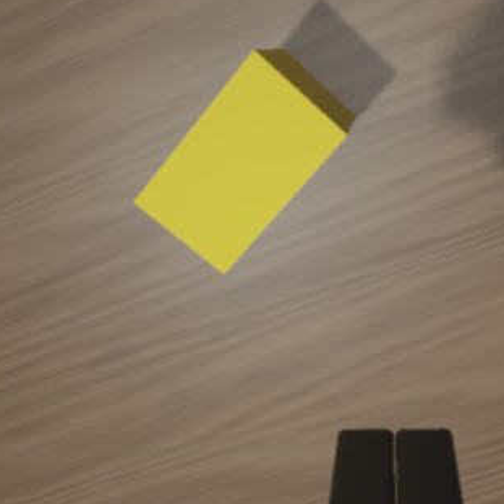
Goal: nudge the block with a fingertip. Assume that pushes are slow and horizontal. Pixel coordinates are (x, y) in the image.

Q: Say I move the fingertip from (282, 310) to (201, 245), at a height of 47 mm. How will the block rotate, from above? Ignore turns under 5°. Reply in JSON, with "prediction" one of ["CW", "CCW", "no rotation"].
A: {"prediction": "CW"}
